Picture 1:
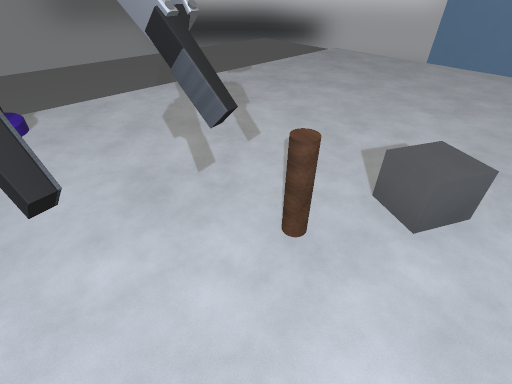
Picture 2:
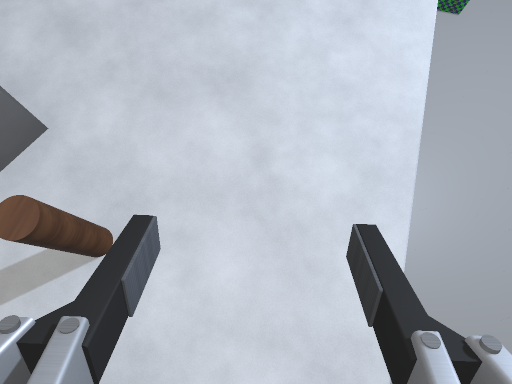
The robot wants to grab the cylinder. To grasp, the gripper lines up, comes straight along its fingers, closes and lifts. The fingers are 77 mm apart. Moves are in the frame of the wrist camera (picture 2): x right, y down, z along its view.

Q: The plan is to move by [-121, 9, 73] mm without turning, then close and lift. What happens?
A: It's held firmly, and lifts cleanly.
